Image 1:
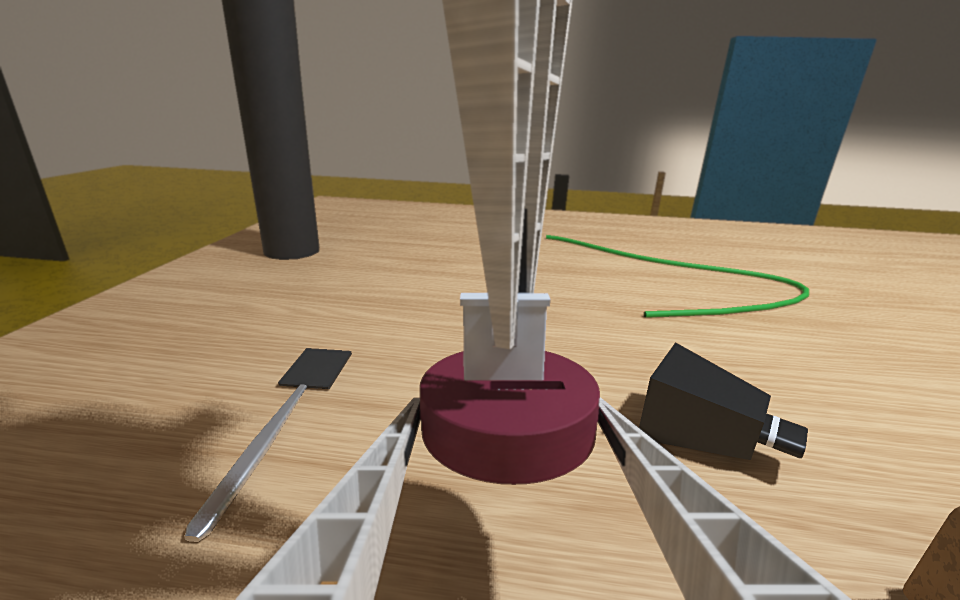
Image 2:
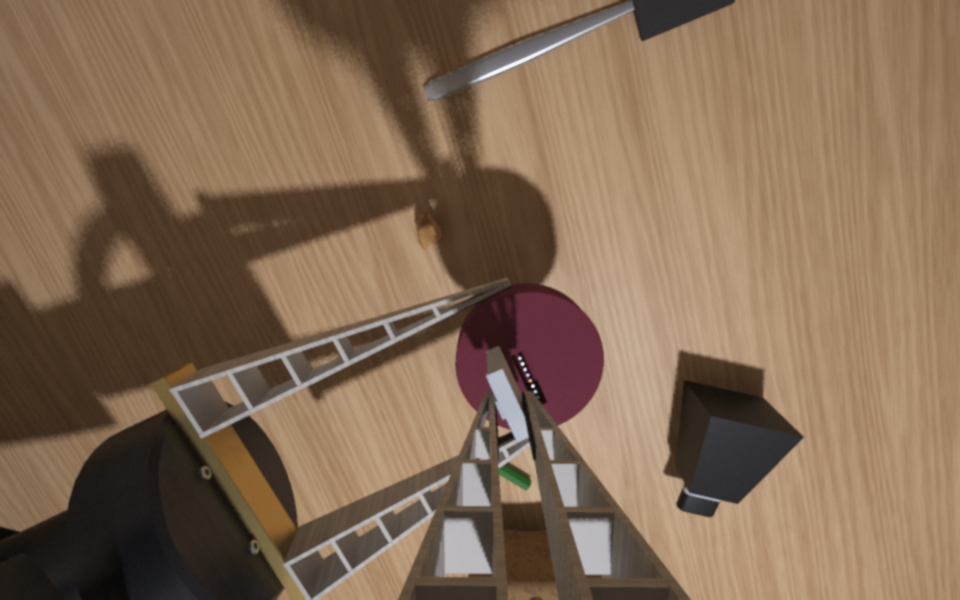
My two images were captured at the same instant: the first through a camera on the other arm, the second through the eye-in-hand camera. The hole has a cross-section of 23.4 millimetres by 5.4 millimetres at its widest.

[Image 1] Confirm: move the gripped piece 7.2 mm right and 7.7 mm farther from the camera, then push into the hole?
Yes. It's already straight, so go ahead.
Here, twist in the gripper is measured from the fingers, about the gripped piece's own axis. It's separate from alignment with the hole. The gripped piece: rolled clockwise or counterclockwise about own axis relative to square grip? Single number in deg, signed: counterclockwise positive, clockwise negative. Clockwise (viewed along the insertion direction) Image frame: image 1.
24
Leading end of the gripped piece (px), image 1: (503,376)
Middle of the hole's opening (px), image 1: (526,385)
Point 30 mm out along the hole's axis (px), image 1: (530,293)
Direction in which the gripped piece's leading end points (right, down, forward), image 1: [0.00, 0.95, 0.31]
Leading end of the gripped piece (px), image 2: (505,375)
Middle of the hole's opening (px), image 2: (529,379)
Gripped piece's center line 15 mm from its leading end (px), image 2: (507,392)
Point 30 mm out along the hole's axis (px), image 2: (539,416)
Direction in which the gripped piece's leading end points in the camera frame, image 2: [0.00, -0.22, 0.98]
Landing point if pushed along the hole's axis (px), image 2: (504,369)
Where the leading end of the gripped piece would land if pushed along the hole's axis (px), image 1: (502,396)
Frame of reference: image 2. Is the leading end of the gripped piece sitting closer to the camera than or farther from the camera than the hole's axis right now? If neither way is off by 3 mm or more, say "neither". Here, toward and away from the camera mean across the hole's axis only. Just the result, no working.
Closer
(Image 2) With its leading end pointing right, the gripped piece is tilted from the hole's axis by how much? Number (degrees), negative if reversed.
0
